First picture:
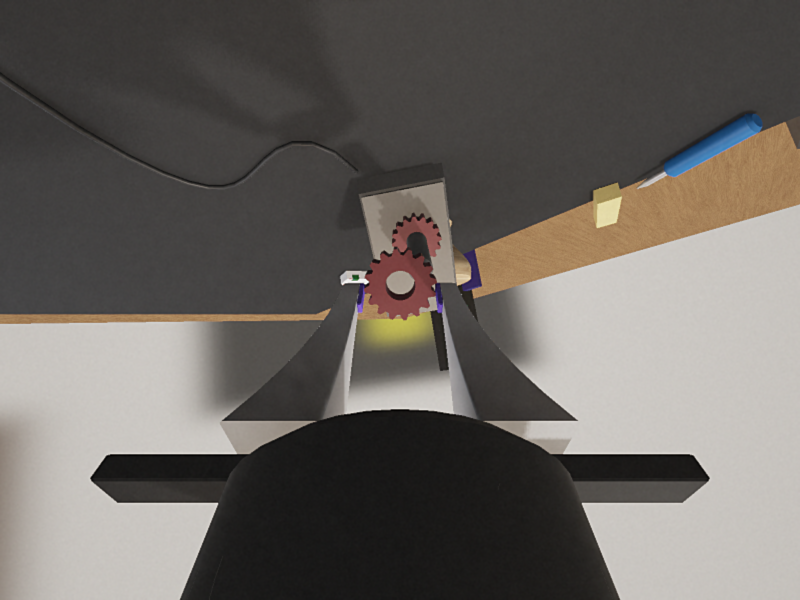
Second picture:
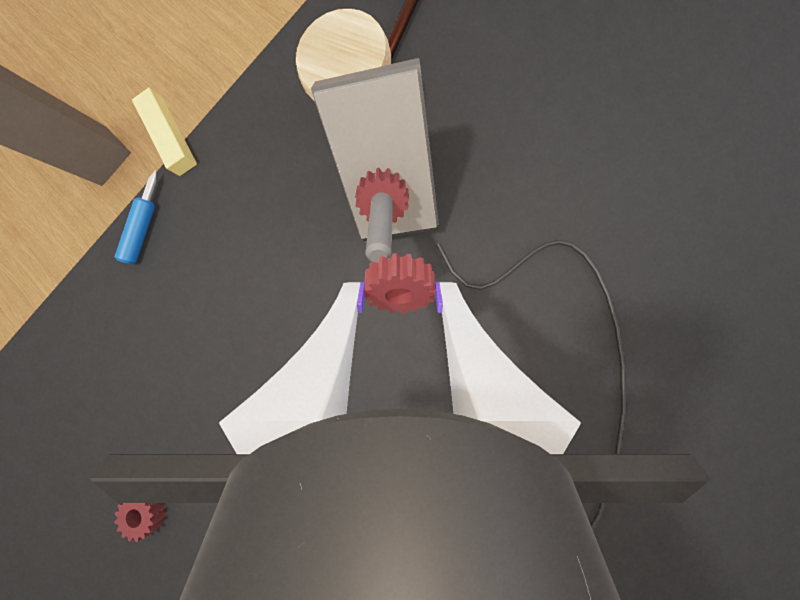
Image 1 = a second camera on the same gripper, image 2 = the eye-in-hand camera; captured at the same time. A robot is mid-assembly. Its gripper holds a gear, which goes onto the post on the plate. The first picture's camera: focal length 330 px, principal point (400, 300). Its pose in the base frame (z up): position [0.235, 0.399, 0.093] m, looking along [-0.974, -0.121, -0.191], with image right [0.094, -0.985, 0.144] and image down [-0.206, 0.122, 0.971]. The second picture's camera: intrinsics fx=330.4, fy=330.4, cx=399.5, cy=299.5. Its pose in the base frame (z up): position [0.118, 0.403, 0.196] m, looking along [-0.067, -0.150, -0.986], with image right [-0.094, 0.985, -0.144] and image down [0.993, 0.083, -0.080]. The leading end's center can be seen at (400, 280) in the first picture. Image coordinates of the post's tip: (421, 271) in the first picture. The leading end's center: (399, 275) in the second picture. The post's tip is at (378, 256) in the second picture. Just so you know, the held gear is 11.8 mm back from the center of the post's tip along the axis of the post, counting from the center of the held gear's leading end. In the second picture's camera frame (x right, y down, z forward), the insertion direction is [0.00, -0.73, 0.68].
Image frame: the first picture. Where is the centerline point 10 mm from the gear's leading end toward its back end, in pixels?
(400, 285)

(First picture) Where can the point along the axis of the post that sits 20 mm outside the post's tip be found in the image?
(423, 290)

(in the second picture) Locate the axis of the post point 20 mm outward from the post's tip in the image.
(376, 287)

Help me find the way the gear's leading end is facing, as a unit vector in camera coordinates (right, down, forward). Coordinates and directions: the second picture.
[0.00, -0.86, 0.51]

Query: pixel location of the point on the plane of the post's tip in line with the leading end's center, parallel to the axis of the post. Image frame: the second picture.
(399, 257)

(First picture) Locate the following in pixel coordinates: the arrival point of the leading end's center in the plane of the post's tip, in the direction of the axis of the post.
(400, 270)

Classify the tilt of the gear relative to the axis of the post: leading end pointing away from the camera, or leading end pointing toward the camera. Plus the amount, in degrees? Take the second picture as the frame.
toward, 12°

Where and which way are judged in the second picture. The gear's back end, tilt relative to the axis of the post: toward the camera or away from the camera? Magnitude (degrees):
away, 12°
